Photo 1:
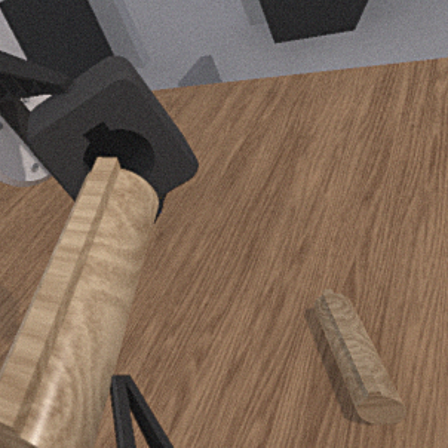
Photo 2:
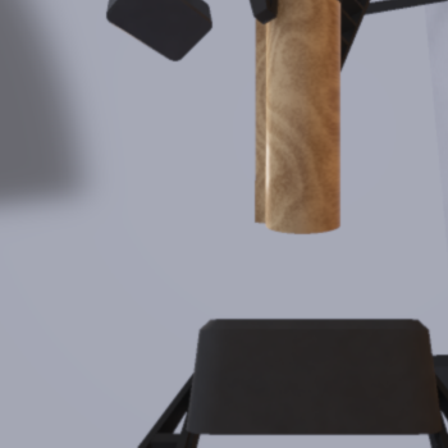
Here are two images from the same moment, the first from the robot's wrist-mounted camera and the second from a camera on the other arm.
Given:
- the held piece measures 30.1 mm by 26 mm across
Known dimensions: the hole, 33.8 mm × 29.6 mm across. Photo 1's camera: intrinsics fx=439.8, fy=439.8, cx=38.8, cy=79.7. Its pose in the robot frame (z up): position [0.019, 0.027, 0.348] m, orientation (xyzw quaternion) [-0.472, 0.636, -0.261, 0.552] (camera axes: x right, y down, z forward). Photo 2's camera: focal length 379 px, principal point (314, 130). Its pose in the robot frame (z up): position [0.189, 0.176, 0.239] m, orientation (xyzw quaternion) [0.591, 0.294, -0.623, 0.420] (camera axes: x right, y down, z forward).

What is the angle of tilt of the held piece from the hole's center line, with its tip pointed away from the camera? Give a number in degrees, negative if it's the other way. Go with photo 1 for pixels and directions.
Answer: -11
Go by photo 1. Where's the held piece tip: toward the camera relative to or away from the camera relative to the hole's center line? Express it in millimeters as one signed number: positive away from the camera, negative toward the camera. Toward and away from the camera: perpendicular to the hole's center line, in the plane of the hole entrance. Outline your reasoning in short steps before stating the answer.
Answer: Photo 1: tip at (120, 194), hole at (118, 161)
Photo 2: tip at (303, 224), hole at (323, 322)
Let g be the gap along the axis, d the offset away from photo 1's camera, and s the offset to the right in photo 1
s ≈ -2.4 mm
In photo 1 it looks 11.0 mm out along the axis: 0.53 g + 0.85 d + 0.01 s = 11.0
In photo 2 it looks 30.5 mm out along the axis: 1.0 g + 0.01 d - 0.03 s = 30.5
Solving: g = 30.5 mm, d = -6.0 mm
Final answer: -6.0
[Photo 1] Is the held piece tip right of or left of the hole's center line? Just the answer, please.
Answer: left
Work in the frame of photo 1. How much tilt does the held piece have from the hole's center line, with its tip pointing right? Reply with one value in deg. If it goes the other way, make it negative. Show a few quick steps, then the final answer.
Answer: Tip at (120, 194)
50 mm back along its center line: (69, 338)
If it were straight, that would be at (150, 319)
The difference has a component of 86.5 px left
At about 3.96 px/mm, that's 86.5 / 3.96 = 21.8 mm
Its tail end leans asin(21.8 / 50) = 26° that way, so its tip points right
Final answer: +26
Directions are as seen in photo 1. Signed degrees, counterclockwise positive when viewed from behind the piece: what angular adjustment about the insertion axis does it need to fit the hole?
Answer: +20
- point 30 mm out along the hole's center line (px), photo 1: (130, 206)
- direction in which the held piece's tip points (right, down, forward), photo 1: [0.40, -0.58, 0.71]
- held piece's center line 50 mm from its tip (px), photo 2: (303, 80)
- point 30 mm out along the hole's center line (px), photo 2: (322, 225)
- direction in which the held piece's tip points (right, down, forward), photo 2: [0.00, 1.00, -0.01]
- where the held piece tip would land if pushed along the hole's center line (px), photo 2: (302, 322)
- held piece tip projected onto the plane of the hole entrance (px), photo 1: (109, 149)
